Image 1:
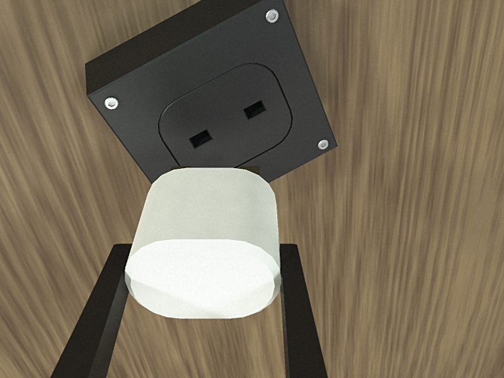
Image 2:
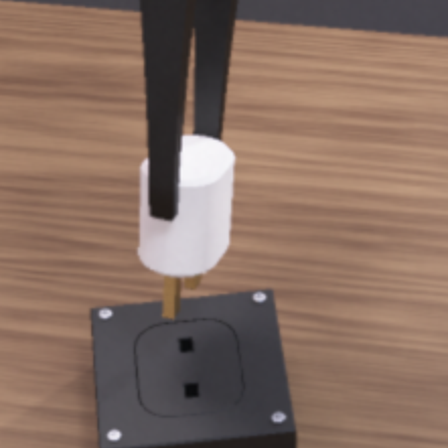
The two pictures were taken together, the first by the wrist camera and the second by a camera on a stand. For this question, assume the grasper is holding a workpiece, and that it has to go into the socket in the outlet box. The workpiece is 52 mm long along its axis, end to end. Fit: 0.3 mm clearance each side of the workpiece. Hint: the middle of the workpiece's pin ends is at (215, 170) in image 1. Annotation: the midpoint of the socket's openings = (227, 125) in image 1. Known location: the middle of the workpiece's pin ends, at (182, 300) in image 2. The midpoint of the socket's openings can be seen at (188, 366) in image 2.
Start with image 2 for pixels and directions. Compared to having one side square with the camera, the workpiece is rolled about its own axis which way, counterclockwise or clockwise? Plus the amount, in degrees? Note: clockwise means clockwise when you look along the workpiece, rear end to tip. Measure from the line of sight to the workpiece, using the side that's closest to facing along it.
Clockwise, 18 degrees
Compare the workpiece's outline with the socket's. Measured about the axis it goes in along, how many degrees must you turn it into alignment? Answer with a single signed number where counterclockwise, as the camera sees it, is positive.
+24 degrees
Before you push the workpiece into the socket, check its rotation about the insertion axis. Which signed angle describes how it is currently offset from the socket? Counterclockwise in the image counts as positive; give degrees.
-24°
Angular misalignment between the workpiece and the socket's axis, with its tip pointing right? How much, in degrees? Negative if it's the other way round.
-8
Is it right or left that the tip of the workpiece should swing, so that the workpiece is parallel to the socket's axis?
Right
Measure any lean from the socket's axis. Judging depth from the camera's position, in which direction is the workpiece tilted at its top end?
Away from the camera's position
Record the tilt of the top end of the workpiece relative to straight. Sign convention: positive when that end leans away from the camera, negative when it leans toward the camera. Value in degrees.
14°
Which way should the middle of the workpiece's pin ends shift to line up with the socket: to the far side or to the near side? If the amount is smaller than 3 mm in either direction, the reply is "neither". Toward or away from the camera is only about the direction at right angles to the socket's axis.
Near side
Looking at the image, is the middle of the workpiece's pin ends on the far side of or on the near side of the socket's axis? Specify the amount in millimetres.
Far side, 10.3 mm
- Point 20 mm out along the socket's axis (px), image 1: (242, 153)
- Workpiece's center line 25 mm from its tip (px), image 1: (210, 217)
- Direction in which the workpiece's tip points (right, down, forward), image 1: [0.00, -0.56, 0.83]
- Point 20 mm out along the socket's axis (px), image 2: (183, 325)
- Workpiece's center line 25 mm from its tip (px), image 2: (185, 233)
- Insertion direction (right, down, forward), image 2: [0.03, 0.60, 0.80]
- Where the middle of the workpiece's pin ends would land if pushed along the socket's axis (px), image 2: (187, 345)
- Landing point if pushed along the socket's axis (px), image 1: (202, 137)
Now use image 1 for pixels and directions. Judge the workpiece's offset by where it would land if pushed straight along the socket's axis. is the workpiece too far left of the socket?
yes
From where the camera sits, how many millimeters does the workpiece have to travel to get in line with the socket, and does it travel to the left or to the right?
10.3 mm, to the right
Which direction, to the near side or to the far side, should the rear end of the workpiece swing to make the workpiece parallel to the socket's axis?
Far side
